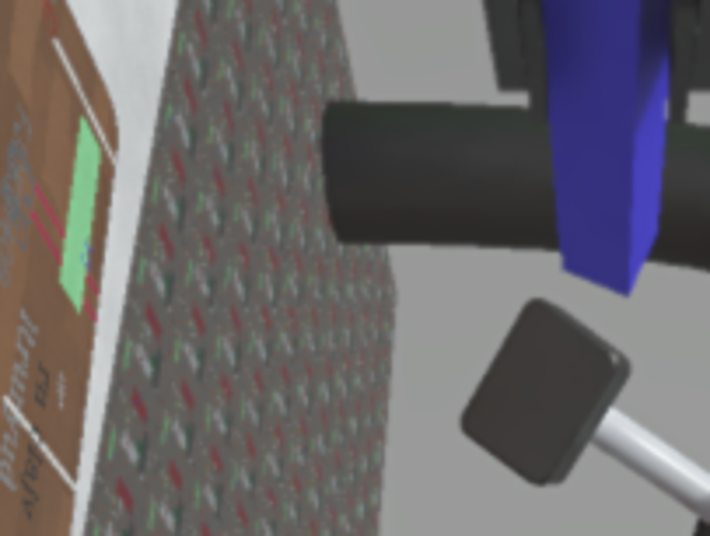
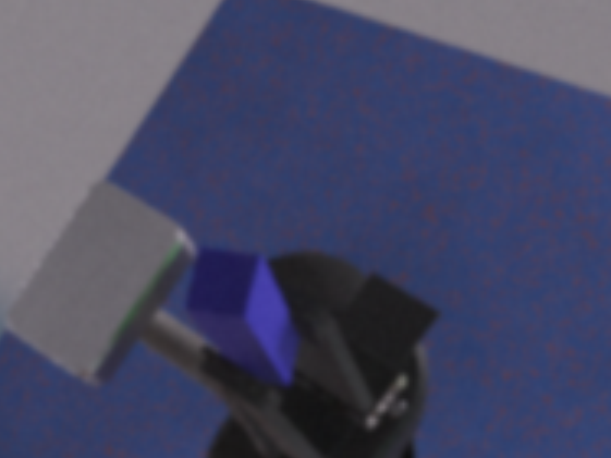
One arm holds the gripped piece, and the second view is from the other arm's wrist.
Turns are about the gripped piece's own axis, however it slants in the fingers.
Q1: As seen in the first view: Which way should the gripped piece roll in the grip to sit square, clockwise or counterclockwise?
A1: Counterclockwise

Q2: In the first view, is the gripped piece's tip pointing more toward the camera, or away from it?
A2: Away

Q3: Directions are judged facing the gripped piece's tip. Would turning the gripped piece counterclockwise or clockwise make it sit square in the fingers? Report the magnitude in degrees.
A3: Clockwise, 23°

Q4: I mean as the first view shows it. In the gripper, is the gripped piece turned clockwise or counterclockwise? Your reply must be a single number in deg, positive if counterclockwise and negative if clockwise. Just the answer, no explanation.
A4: -23
